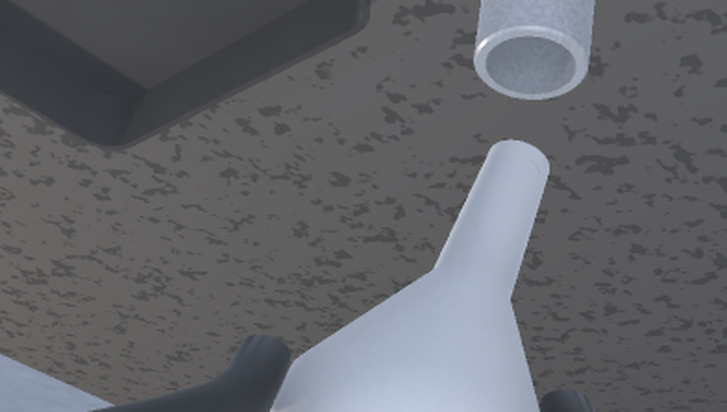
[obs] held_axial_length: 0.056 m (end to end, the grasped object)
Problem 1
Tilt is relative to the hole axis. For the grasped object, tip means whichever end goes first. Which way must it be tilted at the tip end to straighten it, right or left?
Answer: left

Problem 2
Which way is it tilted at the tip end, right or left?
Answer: right

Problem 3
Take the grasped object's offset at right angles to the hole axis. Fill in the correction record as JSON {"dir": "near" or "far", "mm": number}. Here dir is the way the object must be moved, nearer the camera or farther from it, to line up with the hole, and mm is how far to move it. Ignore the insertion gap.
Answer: {"dir": "near", "mm": 10.6}

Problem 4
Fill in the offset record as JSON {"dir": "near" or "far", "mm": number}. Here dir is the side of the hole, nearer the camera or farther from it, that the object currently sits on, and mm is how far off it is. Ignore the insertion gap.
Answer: {"dir": "far", "mm": 10.6}

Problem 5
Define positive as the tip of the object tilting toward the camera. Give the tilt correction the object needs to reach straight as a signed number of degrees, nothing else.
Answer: 6.1
